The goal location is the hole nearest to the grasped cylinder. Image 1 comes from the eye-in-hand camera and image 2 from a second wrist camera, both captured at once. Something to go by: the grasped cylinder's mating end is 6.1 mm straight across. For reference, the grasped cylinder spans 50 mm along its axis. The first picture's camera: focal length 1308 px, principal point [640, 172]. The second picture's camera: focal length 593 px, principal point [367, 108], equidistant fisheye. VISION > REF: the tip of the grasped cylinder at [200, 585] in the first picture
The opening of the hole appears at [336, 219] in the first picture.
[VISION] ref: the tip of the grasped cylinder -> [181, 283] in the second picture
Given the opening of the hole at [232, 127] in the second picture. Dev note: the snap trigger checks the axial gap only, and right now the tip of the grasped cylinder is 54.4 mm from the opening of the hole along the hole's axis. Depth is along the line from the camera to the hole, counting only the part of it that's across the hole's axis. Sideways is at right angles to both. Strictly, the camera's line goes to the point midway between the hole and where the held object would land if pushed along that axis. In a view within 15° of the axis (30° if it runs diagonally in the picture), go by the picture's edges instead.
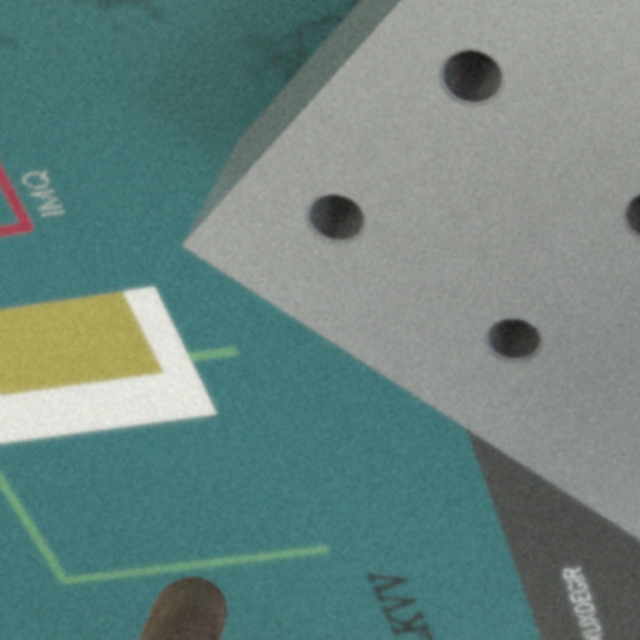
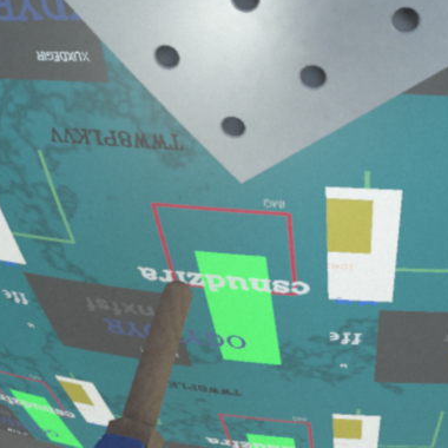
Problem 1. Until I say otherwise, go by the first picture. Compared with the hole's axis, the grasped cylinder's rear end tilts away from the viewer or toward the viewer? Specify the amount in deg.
0°
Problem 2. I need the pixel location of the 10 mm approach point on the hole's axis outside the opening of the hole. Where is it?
[317, 269]
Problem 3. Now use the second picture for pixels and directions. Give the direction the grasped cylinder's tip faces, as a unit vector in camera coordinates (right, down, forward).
[0.03, -0.55, 0.83]
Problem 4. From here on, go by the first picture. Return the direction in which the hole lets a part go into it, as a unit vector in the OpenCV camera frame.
[0.02, -0.54, 0.84]
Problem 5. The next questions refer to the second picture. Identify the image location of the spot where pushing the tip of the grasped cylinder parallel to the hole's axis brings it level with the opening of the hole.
[235, 128]
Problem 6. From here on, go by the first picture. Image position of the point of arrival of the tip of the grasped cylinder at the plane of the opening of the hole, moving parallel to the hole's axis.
[335, 223]
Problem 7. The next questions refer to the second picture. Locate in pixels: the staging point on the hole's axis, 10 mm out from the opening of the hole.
[224, 150]
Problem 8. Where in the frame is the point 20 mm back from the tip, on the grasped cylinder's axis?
[155, 365]
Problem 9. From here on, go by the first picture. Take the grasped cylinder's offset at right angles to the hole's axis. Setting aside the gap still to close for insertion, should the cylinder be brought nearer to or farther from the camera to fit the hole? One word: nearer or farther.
nearer
